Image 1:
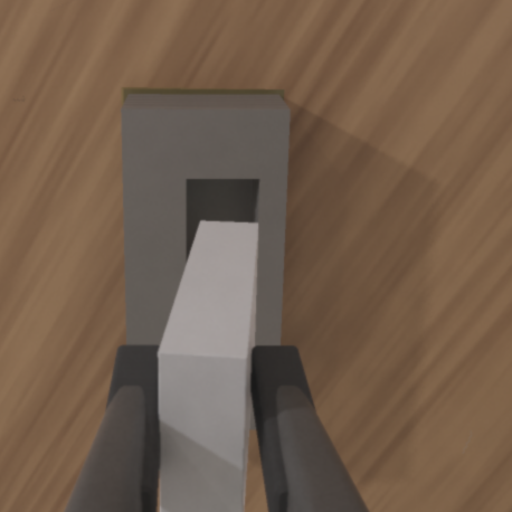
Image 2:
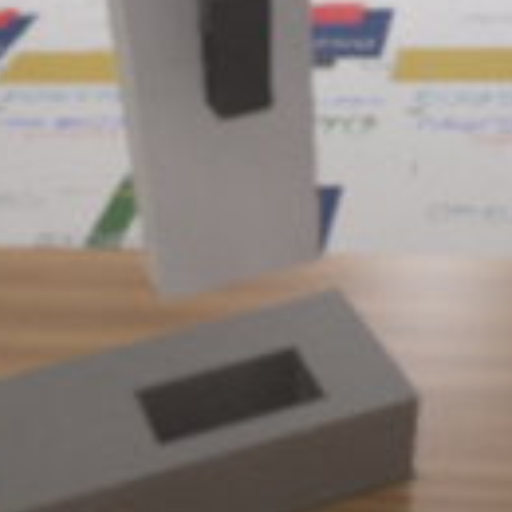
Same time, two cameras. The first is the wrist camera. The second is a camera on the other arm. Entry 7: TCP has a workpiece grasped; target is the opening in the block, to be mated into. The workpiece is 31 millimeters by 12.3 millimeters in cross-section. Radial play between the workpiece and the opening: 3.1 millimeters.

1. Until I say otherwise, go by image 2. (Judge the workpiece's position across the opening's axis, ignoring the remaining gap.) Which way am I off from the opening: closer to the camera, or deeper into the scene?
Deeper into the scene.
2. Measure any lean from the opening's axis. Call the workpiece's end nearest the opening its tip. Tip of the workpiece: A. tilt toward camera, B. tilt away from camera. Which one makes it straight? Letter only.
B
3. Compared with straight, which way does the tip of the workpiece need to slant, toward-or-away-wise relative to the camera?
Away from the camera
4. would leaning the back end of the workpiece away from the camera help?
no
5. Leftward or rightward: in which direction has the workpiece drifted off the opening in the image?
Rightward
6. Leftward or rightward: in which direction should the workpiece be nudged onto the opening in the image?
Leftward
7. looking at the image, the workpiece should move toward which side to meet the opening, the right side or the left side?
the left side
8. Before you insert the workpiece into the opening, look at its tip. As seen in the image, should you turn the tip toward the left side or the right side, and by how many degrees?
The left side, 2 degrees
